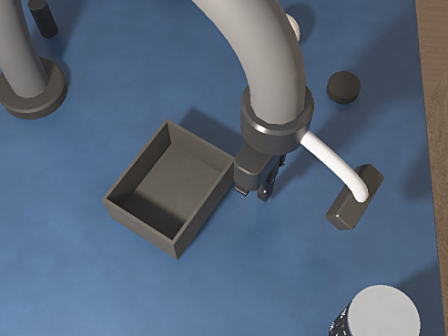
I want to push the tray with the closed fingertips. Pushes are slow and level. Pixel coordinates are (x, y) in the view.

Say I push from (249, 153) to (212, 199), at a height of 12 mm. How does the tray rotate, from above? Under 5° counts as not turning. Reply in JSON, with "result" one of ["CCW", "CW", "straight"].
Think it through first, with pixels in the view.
In the view, it goes mostly down.
The center of mass is at (172, 190).
The push's line passes right of the center of mass.
Pushing down, right of the center of mass, turns it clockwise.
Answer: {"result": "CW"}
